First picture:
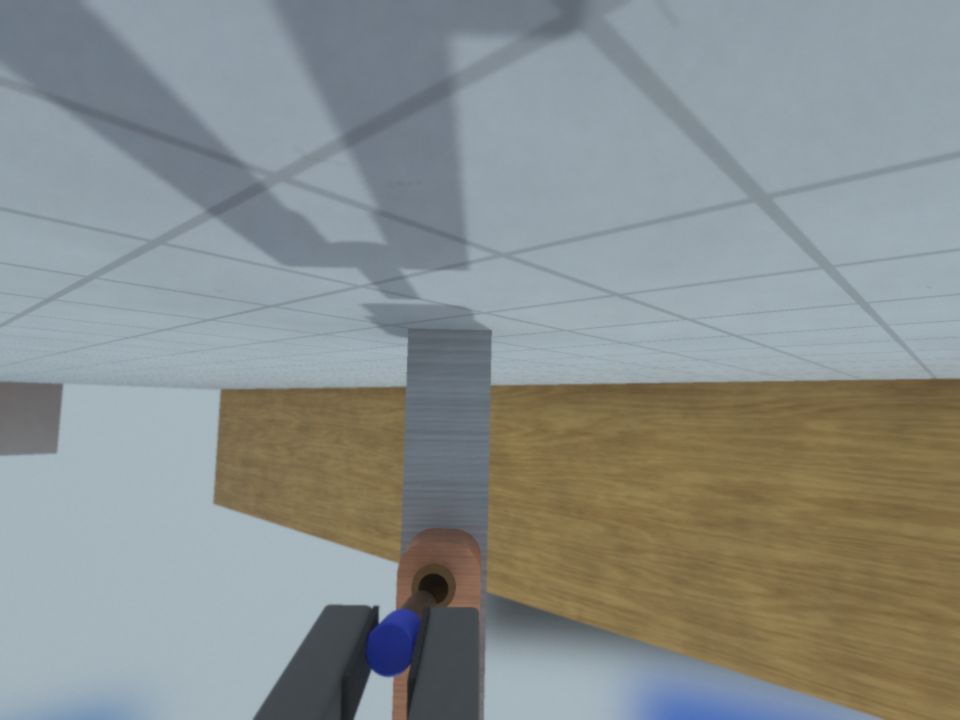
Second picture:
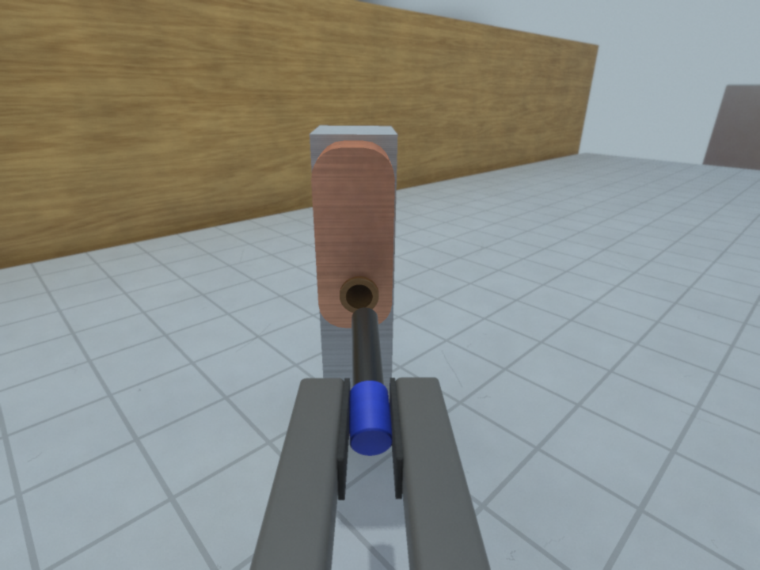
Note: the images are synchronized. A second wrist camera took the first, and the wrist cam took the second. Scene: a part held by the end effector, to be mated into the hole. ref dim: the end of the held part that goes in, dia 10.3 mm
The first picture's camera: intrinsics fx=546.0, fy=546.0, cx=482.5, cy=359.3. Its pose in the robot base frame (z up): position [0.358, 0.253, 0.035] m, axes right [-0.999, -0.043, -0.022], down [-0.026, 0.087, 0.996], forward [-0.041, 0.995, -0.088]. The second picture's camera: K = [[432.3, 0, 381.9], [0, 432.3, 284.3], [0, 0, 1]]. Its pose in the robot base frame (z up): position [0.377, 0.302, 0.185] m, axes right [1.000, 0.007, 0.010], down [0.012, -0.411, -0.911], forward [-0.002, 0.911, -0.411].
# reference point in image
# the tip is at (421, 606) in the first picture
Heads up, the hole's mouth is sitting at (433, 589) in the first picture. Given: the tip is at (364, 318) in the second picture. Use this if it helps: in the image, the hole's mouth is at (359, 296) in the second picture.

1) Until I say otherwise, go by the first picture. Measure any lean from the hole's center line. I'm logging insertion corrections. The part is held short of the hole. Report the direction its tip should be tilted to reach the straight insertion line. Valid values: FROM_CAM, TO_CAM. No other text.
TO_CAM

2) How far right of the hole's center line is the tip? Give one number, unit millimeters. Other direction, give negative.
-2.2

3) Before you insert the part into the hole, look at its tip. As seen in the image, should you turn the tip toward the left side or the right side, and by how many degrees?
The left side, 4 degrees

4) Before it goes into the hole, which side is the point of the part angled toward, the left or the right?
It's angled toward the right.

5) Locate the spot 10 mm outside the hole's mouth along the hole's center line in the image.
(430, 598)

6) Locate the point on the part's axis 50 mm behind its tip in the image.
(394, 643)

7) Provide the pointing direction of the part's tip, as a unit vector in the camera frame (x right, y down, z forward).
[0.03, 0.25, 0.97]

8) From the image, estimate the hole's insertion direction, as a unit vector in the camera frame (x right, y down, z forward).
[0.01, 0.09, 1.00]

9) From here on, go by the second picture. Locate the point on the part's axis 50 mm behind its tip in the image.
(370, 423)

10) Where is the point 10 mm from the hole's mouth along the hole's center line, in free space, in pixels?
(359, 307)

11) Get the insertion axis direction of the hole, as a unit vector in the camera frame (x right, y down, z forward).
[-0.04, -0.41, 0.91]

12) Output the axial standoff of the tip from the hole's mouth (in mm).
18.9 mm

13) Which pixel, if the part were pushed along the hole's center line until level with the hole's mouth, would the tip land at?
(364, 296)

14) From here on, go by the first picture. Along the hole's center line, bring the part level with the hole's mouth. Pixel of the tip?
(427, 588)

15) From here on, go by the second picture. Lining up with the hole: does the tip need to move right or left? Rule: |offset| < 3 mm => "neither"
neither

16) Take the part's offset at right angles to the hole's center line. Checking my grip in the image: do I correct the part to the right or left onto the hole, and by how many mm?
Left, 2.3 mm
